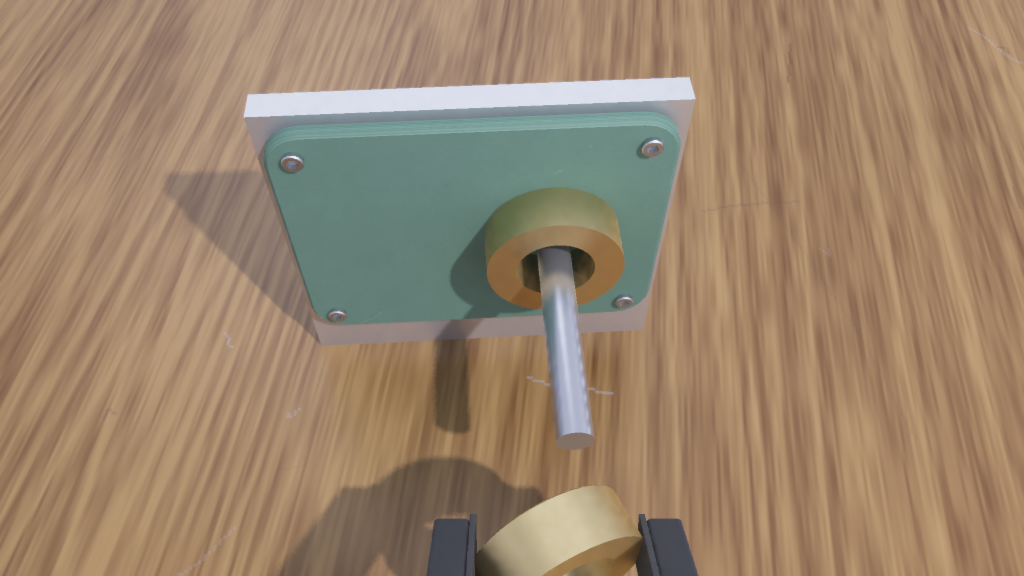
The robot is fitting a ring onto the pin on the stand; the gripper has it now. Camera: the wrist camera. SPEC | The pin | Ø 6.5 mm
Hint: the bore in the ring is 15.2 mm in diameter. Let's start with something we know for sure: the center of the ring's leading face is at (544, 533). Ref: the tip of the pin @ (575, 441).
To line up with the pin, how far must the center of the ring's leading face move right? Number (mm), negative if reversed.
7
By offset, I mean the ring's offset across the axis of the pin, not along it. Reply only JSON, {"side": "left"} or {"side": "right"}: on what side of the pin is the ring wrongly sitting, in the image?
{"side": "left"}
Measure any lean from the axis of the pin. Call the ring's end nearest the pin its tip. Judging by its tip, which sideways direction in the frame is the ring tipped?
Left
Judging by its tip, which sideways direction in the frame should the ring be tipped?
Right
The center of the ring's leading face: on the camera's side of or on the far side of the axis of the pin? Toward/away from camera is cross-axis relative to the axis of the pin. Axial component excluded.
Far side
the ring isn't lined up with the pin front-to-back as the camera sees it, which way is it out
back, away from the camera
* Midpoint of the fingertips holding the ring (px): (556, 538)
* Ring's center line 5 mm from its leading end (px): (558, 560)
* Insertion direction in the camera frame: [-0.06, -0.81, 0.59]
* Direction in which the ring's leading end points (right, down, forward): [-0.45, -0.70, 0.56]
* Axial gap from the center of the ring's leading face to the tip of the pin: 13 mm
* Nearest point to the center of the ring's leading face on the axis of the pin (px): (583, 518)
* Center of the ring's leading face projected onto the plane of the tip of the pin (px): (537, 457)
